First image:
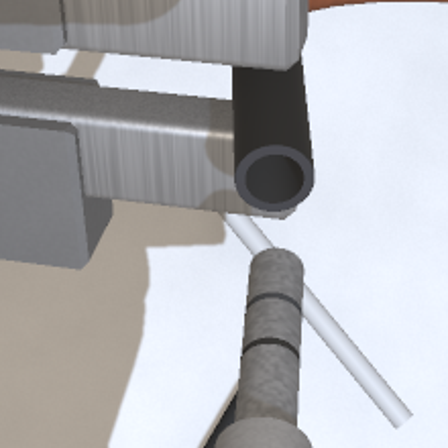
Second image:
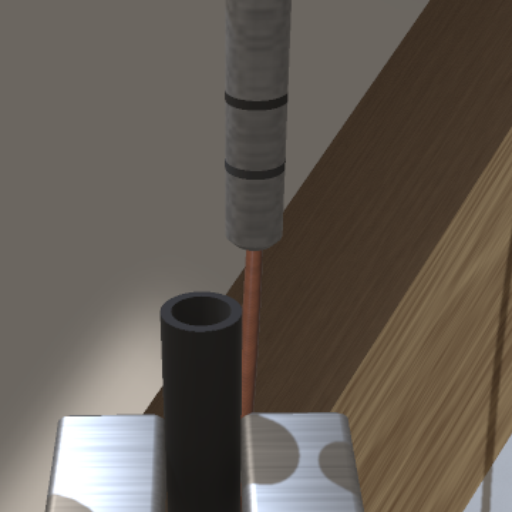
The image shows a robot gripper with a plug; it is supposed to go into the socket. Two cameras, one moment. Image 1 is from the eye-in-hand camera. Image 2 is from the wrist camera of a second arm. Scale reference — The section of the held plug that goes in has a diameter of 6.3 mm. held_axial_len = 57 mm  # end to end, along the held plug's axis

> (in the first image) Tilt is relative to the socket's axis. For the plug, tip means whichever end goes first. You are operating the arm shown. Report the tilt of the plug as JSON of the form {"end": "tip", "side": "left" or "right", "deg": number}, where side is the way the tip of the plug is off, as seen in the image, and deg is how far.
{"end": "tip", "side": "right", "deg": 5}
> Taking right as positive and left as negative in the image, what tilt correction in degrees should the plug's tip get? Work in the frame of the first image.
-5°
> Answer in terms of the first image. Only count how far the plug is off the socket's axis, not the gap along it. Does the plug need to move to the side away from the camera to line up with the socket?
No
